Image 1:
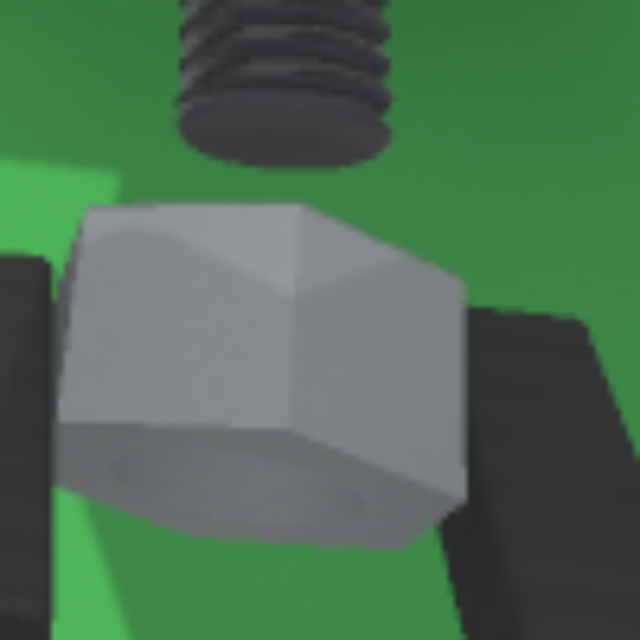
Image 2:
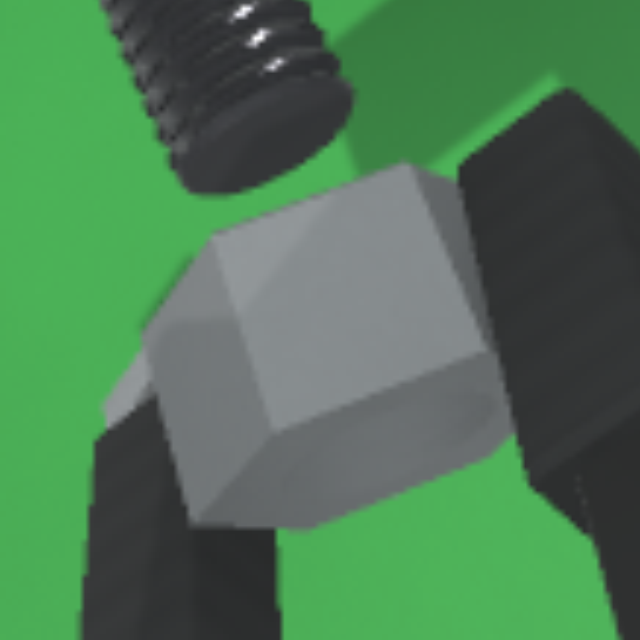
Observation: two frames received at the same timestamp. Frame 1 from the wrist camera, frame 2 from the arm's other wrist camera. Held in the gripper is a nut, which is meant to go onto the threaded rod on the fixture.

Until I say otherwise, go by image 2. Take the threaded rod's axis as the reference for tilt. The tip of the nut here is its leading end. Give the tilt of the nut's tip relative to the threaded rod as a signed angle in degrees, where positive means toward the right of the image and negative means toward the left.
+6°

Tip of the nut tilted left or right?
Right
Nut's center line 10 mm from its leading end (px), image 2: (389, 442)
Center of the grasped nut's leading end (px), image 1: (252, 274)
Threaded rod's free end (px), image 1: (283, 139)

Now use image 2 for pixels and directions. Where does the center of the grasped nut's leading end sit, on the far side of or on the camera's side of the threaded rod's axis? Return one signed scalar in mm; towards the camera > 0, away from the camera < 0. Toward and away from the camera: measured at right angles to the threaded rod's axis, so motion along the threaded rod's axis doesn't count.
-2
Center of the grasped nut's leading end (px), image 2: (323, 261)
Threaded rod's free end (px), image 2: (270, 144)

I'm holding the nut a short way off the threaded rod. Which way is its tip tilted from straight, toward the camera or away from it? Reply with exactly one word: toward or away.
away

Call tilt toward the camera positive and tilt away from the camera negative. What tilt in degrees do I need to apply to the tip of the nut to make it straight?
+3°
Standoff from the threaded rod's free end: 7 mm
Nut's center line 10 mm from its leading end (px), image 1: (237, 484)
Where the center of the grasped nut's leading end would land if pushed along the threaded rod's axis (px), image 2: (273, 159)
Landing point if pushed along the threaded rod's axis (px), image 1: (254, 148)
